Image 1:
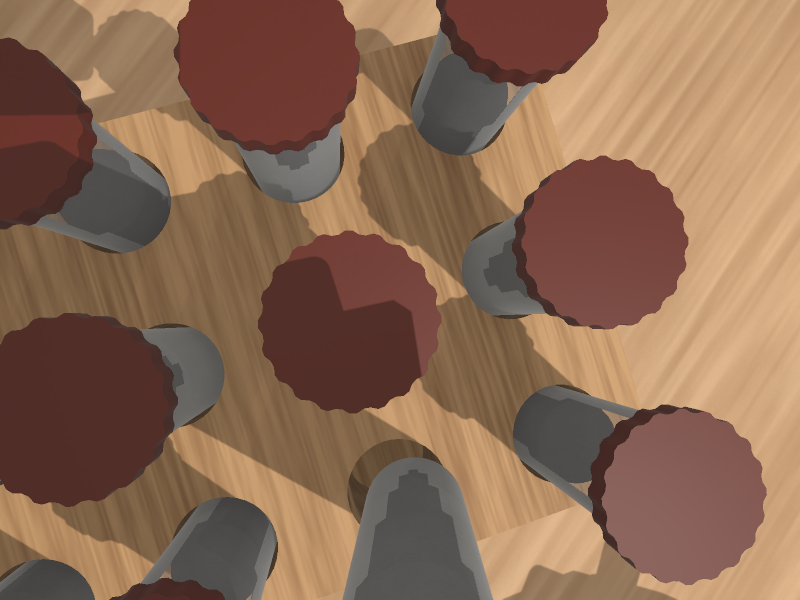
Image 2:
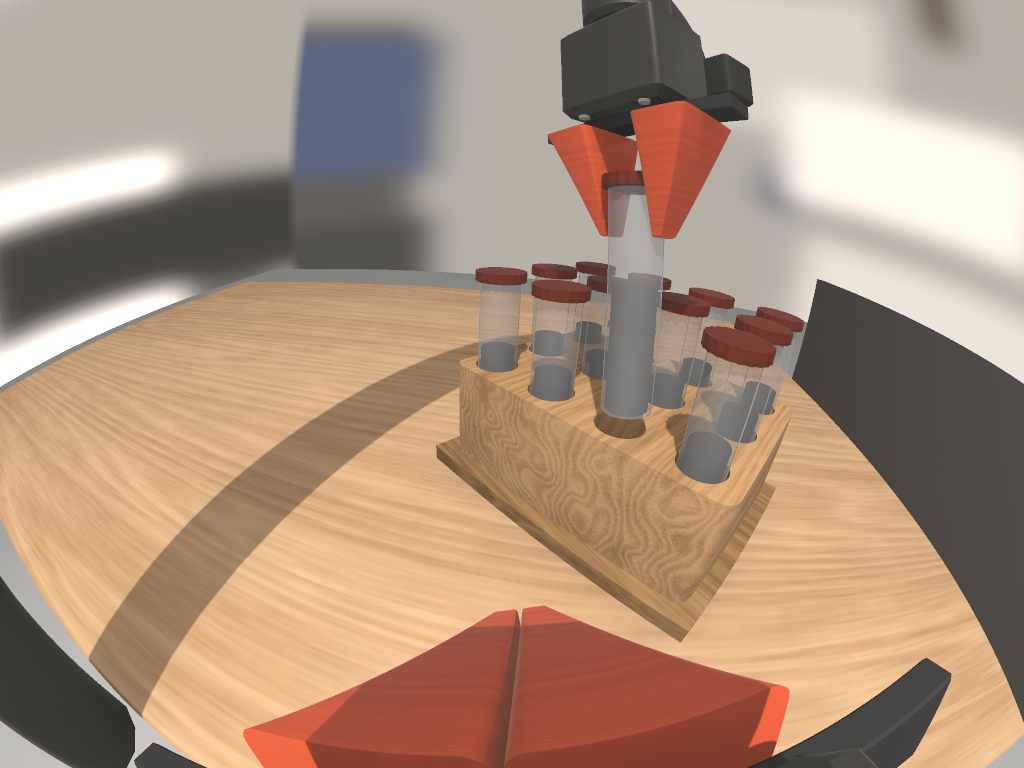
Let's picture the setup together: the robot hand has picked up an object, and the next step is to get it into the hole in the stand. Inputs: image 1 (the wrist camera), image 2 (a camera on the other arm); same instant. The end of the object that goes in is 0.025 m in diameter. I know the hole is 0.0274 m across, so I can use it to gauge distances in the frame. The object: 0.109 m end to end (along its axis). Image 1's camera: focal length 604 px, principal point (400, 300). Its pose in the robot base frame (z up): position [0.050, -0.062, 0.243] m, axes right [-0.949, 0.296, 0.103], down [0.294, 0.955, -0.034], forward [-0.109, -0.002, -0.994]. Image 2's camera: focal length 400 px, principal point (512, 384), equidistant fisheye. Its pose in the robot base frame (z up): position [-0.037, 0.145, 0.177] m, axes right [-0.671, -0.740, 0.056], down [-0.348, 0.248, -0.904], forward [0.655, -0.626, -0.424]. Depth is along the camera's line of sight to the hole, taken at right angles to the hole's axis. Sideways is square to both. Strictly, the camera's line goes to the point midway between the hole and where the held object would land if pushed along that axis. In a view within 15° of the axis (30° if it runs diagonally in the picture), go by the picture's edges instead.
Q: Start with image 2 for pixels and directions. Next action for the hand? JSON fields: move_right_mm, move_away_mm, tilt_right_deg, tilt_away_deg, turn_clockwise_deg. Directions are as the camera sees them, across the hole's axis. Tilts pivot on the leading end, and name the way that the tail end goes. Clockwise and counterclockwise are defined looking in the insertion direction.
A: {"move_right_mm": -1.3, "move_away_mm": 3.3, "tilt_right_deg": 5, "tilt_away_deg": -4, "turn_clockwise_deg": 0}
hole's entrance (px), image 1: (398, 490)
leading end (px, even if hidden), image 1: (414, 505)
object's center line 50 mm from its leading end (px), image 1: (417, 598)
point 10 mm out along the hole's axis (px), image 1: (402, 500)
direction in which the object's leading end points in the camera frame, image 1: [0.02, 0.02, 1.00]
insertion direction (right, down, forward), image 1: [-0.10, 0.03, 0.99]
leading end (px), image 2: (625, 410)
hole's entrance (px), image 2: (620, 424)
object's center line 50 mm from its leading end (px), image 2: (633, 307)
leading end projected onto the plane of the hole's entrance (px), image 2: (621, 427)
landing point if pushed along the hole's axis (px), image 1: (410, 494)
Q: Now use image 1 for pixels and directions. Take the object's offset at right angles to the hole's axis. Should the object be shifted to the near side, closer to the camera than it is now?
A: Yes
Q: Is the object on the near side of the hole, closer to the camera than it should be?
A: No
